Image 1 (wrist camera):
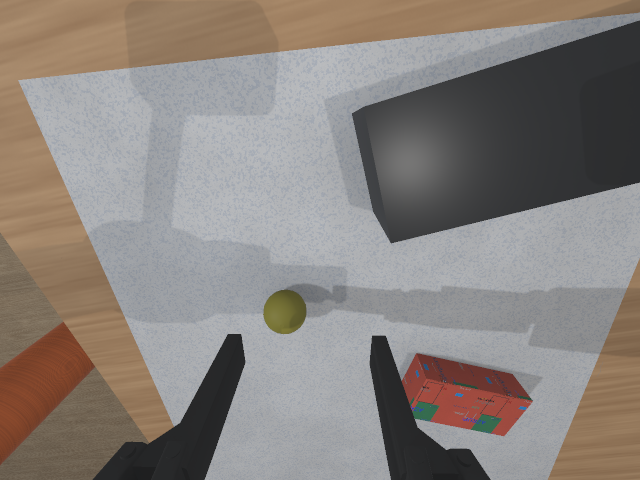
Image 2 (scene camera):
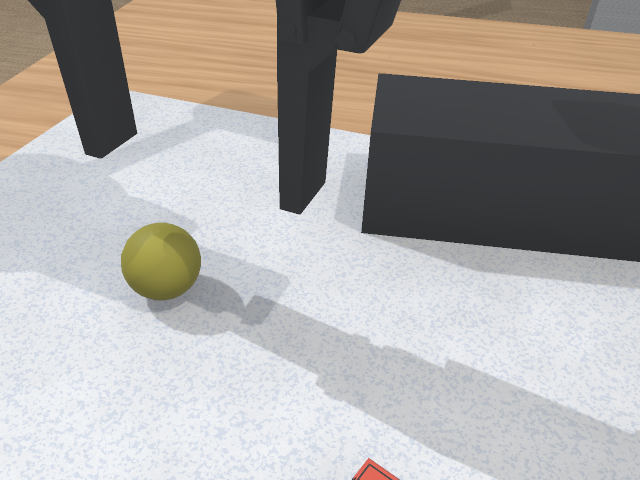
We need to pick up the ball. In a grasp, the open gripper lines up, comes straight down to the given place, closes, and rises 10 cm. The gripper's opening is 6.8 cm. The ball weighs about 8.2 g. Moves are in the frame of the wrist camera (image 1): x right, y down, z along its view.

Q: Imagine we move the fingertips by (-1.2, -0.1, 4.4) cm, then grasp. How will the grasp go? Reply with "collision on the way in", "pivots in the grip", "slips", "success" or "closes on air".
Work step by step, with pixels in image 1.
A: Open fingertips: (243, 321) and (340, 322)
Their height above the table: 1.7 cm
Way in: clear.
The fingers overlap it by 1.3 cm from their tips.
Width at the pads: 2.8 cm
Once gripped, the pads press on it about 10° from head-on.
Weight: about 8.2 g
Center of mass: (285, 311), 0.6 cm horizontally from the middle of where it's gripped
The pads can hold that.
Answer: success

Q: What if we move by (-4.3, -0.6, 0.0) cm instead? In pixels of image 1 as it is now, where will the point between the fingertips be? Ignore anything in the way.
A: (226, 337)

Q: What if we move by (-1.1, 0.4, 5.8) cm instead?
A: (295, 323)

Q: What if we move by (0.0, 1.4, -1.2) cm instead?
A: (305, 388)

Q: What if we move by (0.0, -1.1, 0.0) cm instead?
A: (306, 328)

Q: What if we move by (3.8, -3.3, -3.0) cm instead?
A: (392, 300)

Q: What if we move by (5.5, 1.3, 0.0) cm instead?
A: (409, 374)

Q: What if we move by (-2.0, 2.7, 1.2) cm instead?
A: (272, 388)

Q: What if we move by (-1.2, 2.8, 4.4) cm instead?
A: (293, 363)
